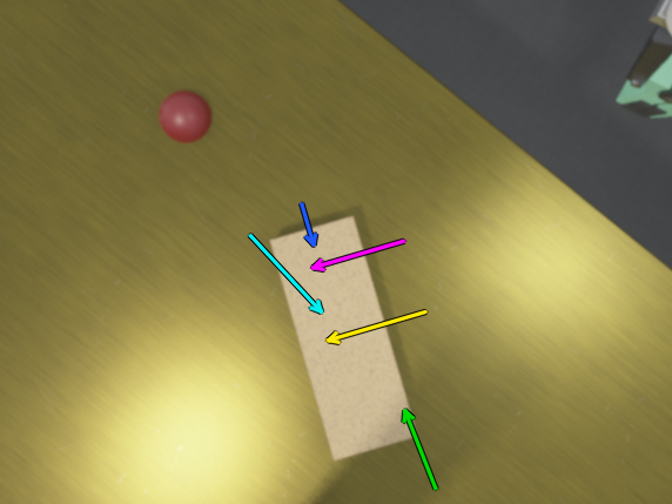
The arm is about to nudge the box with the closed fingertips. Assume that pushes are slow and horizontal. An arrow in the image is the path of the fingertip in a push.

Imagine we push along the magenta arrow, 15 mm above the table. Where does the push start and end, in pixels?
From (403, 241) to (313, 267)

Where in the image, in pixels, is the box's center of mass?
(343, 335)

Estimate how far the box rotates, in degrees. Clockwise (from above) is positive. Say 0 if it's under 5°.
-27
